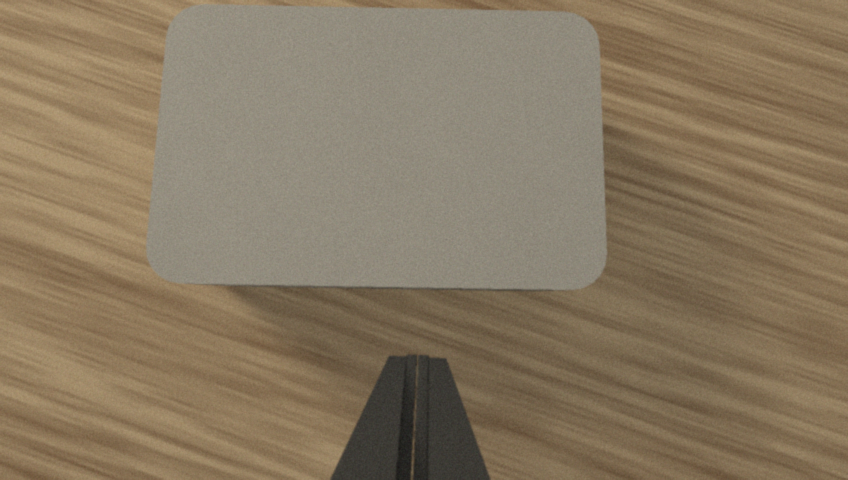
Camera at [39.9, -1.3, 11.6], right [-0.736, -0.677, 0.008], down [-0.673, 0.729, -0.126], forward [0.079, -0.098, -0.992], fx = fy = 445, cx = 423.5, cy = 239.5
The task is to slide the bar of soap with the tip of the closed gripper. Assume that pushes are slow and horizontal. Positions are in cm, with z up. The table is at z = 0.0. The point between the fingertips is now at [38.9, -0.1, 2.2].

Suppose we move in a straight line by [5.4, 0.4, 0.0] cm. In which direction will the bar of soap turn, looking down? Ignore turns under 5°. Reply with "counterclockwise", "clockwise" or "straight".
clockwise

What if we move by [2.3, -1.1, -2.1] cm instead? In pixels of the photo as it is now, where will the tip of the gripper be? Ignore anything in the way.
[379, 264]

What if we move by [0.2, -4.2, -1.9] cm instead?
[520, 231]

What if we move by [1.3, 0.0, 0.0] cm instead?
[370, 329]

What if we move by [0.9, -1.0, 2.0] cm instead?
[418, 312]
